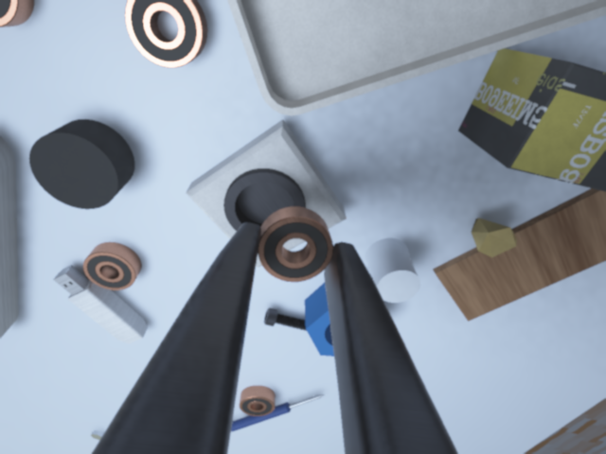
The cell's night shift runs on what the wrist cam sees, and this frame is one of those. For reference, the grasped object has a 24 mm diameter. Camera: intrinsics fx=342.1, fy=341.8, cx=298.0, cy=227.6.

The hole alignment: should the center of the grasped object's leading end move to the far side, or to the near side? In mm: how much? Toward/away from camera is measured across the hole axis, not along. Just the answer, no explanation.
3.8 mm to the far side

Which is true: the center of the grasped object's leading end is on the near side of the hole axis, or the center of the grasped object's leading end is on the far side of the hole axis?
near side

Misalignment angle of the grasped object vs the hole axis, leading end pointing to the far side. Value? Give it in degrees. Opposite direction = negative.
7

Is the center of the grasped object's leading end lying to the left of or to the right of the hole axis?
right

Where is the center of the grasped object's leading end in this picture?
(294, 239)

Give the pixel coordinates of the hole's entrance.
(264, 209)

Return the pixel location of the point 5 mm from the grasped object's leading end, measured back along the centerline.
(295, 246)

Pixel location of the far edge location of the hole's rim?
(264, 234)

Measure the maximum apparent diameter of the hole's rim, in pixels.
60

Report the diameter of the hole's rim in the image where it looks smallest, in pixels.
51

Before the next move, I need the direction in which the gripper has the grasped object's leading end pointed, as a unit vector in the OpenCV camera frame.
[-0.07, -0.44, 0.90]

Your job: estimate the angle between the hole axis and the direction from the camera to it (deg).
30

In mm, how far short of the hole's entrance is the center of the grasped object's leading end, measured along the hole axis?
25.3 mm

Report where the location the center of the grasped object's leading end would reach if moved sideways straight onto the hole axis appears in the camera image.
(260, 246)

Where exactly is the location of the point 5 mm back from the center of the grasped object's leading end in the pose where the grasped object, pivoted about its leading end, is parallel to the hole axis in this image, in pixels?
(294, 248)

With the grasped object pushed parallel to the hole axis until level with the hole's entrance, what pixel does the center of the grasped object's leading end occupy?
(293, 203)
